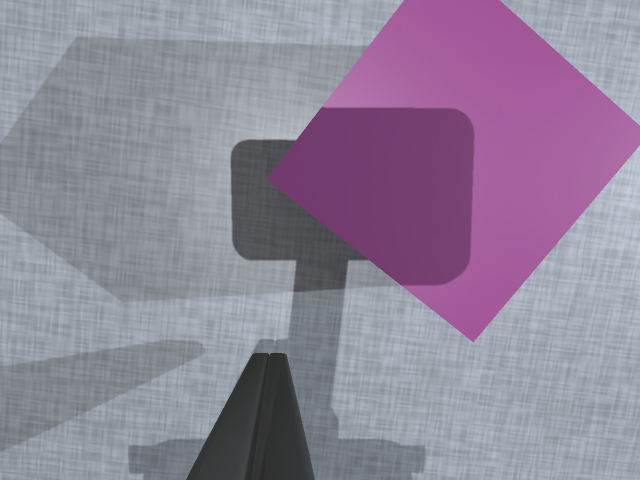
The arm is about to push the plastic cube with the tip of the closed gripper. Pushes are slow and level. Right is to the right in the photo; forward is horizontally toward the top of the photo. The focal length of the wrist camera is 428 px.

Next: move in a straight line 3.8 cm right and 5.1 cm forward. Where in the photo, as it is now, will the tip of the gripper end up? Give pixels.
(381, 211)

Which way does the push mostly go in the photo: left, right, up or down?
up

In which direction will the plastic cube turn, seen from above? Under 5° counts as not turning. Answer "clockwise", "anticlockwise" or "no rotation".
no rotation

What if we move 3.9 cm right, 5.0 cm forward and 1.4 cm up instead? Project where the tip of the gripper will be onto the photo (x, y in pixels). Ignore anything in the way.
(391, 214)
